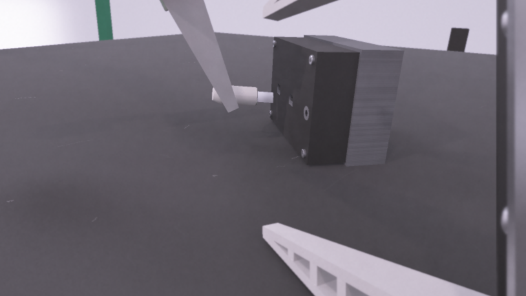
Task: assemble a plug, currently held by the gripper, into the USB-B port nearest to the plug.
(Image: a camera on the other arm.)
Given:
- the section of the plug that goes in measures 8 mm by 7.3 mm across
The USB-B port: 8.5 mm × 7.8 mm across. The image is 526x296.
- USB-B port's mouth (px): [290, 99]
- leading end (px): [272, 97]
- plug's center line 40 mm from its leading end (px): [216, 94]
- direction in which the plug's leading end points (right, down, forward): [0.97, 0.05, 0.24]
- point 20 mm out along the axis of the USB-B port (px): [263, 100]
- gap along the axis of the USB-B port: 12 mm
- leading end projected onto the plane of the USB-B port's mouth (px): [287, 97]

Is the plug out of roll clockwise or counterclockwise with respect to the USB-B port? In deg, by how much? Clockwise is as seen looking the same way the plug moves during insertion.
Can't tell exactly from this view: probably between 3° counterclockwise and 46° counterclockwise. A closer look or another angle would help.

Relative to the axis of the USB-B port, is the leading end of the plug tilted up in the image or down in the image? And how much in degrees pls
down, 5°

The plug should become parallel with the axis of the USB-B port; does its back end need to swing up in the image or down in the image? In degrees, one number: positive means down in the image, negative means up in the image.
5

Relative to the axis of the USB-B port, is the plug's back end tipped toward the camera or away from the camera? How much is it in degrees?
0°

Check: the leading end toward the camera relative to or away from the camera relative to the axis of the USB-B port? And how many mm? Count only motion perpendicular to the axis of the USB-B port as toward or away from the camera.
Can't tell exactly from this view: somewhere between 0 mm and 10 mm away. A closer look or another angle would help.
